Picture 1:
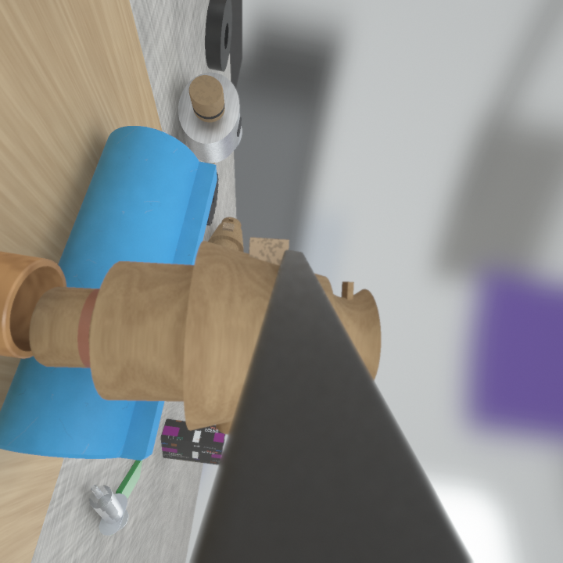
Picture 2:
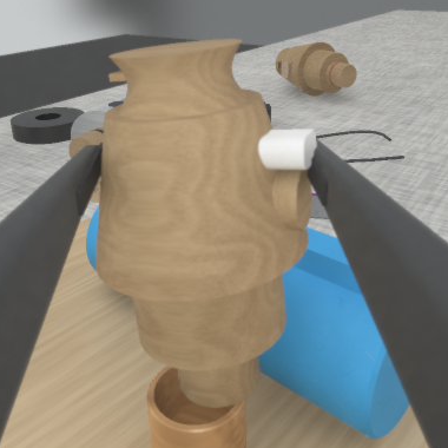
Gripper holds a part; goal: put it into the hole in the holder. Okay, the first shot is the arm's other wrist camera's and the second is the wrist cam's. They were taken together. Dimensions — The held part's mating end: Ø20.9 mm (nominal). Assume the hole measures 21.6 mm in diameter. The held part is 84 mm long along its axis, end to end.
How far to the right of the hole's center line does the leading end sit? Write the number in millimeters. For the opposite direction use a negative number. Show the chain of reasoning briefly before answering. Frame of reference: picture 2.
Leading end at (220, 379), hole at (196, 390)
Gap along the axis ≈ 1.3 mm
Pushed straight in, it lands at (220, 383)
Its miss has a component of 24.5 px right
Scale that way ≈ 3.91 px/mm
Offset = 24.5 / 3.91 = 6.3 mm
Answer: 6.3

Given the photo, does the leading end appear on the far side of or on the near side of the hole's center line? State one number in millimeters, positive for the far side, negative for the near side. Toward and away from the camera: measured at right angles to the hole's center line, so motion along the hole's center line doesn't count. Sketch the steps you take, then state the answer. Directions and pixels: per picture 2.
Picture 2: leading end at (220, 379), hole at (196, 390)
Picture 1: leading end at (52, 326), hole at (40, 308)
Let g be the gap along the axis, d the offset away from picture 2's camera, and s the offset to the right in picture 2
s ≈ 6.2 mm
In picture 2 it looks 2.2 mm out along the axis: 0.72 g + 0.69 d - 0.02 s = 2.2
In picture 1 it looks 4.1 mm across the axis (down is positive): -0.56 d + 0.83 s = 4.1
Solving: g = 1.4 mm, d = 1.9 mm
Answer: 1.9

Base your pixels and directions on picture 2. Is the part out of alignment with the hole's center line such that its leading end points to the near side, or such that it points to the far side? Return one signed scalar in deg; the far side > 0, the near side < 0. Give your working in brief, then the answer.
If it were straight, the part would be seen about 47° from end-on
It's seen about 51° from end-on
Its tail end leans 51 - 47 = 4° to the far side, so its leading end points to the near side
Answer: -4
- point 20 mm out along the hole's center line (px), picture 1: (120, 320)
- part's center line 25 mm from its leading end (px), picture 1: (149, 329)
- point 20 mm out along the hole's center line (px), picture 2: (193, 324)
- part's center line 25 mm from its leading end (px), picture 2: (208, 293)
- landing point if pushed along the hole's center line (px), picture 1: (47, 325)

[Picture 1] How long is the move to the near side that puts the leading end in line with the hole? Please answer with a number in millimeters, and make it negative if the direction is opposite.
5.2
